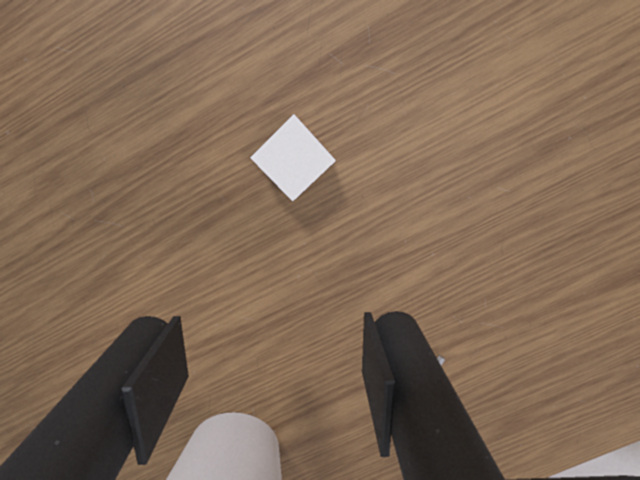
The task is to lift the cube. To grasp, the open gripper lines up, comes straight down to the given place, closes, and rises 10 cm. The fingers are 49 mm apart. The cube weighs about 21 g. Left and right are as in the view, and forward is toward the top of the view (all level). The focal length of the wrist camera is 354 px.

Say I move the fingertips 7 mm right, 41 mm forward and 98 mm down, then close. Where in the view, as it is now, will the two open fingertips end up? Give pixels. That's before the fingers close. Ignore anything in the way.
[253, 161] and [350, 160]

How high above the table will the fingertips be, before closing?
17 mm

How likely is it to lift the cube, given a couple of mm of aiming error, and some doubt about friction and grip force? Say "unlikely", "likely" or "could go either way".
could go either way
